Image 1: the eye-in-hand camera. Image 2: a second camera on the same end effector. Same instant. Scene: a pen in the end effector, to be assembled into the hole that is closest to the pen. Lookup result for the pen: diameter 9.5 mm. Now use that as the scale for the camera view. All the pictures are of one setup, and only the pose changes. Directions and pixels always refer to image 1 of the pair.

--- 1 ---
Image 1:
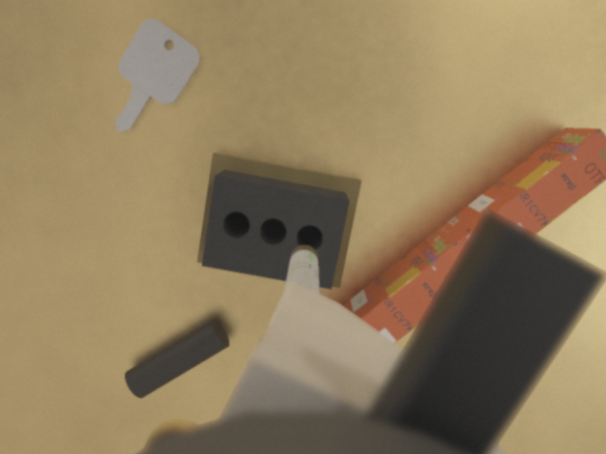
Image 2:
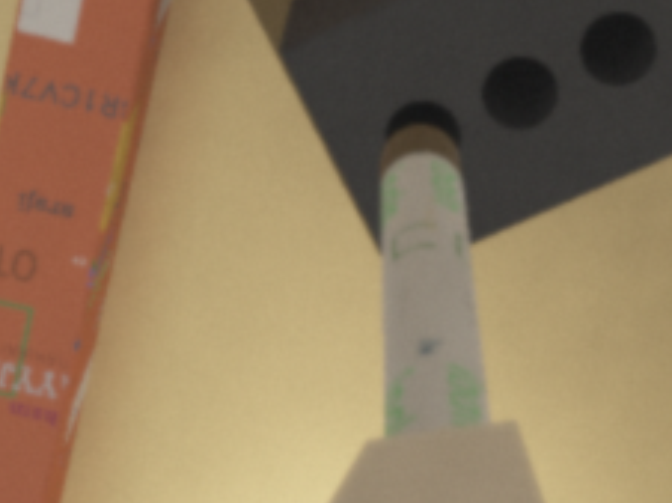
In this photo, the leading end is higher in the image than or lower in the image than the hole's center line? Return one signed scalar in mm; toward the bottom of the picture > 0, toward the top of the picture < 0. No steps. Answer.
3.3
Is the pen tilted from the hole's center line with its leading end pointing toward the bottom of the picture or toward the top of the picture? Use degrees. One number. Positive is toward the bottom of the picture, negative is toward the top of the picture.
2
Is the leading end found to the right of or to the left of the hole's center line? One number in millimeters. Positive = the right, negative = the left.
-1.9
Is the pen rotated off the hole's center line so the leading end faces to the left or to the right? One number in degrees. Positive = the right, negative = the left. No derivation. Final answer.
0
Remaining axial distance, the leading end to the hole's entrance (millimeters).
20.3 mm

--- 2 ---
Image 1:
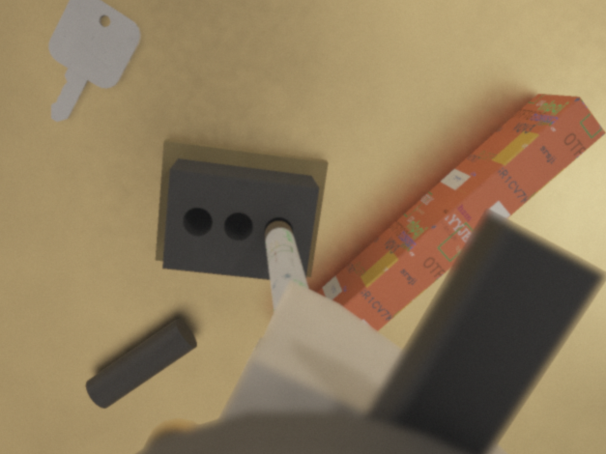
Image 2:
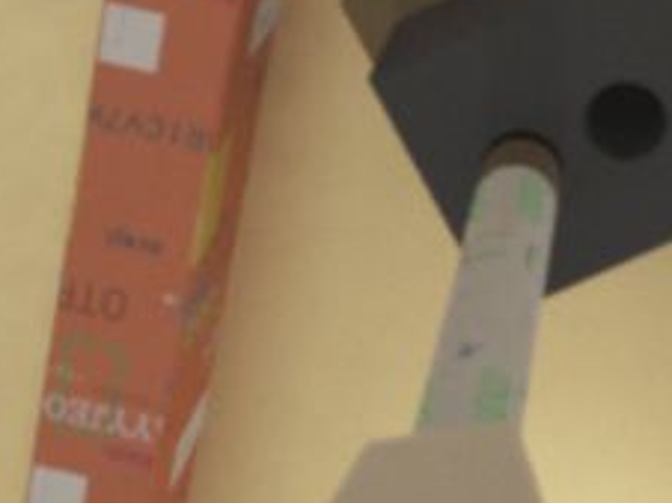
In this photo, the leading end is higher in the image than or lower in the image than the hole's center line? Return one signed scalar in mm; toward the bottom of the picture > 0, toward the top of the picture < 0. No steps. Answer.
0.2
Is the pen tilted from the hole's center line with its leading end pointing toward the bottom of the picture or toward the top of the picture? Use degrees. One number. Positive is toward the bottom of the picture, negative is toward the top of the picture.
0
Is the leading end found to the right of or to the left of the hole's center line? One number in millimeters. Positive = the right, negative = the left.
-0.2
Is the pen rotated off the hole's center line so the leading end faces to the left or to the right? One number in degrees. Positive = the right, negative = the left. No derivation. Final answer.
0
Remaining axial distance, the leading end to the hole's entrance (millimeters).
2.7 mm
